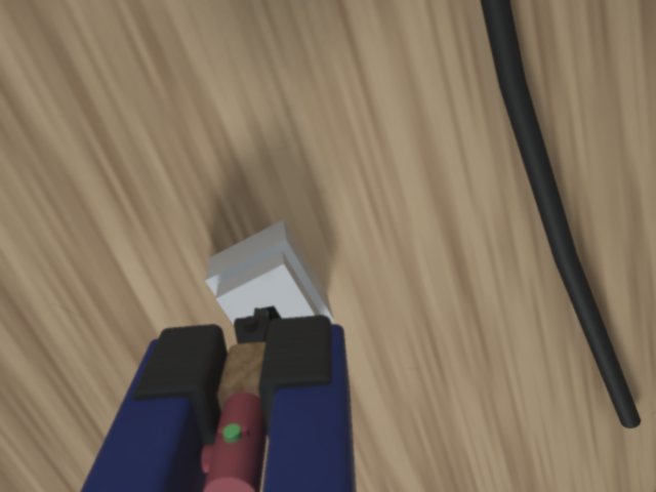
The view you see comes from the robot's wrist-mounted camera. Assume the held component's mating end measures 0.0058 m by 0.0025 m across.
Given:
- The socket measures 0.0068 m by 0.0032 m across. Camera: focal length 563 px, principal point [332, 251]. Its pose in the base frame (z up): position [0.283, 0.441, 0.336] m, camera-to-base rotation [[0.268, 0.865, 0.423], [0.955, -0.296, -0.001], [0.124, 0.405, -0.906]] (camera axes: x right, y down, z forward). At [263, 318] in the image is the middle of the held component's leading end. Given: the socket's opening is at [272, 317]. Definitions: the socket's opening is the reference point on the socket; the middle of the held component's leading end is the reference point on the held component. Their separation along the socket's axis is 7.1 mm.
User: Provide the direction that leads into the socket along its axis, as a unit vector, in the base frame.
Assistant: [0.00, 0.00, -1.00]
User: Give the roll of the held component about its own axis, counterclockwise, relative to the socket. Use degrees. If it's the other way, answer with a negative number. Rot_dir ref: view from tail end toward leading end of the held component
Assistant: -21
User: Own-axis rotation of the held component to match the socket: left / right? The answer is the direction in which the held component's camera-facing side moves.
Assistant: Left
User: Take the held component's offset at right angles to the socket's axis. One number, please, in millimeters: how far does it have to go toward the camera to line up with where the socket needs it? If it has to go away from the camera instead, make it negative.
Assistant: -4.0 mm
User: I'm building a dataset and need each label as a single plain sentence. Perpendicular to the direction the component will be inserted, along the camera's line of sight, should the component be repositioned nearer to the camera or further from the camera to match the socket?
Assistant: It should be repositioned further from the camera.
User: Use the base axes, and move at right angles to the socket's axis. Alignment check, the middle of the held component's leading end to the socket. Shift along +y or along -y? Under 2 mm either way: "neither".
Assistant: neither
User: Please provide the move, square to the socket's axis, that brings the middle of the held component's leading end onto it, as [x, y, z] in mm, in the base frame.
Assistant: [4.4, 0.8, 0.0]
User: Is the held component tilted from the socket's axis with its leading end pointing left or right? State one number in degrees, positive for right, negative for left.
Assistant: +6
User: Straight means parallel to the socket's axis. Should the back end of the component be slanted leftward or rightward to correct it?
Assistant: It should be slanted rightward.
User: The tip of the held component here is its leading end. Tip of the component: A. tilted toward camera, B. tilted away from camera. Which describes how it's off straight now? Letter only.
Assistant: A
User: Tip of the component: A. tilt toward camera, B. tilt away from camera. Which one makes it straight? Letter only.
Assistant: B
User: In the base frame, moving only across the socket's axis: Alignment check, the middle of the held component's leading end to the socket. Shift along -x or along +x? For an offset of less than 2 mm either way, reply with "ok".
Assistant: +x
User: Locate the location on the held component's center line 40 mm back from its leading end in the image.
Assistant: [235, 474]
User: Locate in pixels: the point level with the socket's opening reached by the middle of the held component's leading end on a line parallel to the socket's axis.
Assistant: [262, 301]
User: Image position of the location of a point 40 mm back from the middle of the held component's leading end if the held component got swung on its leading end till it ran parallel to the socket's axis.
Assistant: [266, 463]
